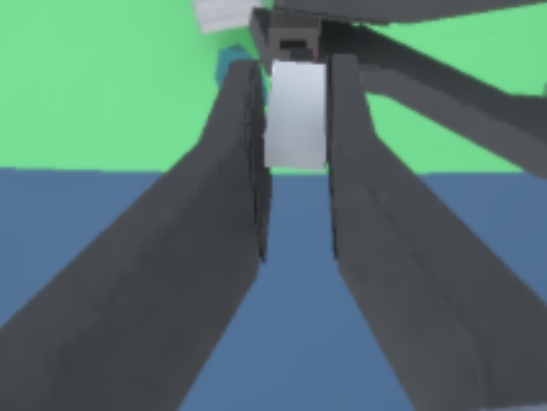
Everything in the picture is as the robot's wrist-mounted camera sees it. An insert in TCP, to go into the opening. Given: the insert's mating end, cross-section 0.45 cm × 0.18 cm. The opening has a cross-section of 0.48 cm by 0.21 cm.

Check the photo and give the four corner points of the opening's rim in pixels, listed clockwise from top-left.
(280, 39), (306, 40), (306, 50), (280, 50)
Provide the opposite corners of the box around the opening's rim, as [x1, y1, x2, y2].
[280, 39, 306, 50]
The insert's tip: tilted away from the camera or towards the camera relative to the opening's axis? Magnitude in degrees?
Towards, 7°
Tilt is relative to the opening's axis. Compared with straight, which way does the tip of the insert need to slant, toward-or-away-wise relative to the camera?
Away from the camera
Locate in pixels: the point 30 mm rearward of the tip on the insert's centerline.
(295, 158)
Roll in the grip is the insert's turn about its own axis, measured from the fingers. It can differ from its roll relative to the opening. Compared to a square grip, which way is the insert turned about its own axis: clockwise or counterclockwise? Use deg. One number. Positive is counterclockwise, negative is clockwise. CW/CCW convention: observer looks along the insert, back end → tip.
-8
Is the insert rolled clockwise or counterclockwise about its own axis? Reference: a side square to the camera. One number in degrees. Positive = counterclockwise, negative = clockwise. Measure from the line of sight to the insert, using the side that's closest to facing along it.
0
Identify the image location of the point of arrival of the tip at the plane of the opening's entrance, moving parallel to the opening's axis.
(303, 45)
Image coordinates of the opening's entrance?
(293, 45)
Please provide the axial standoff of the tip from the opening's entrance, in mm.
3 mm
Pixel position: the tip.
(303, 52)
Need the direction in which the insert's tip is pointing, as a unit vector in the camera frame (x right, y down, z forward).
[0.02, -0.54, 0.84]
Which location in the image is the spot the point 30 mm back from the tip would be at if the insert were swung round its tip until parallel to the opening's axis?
(297, 139)
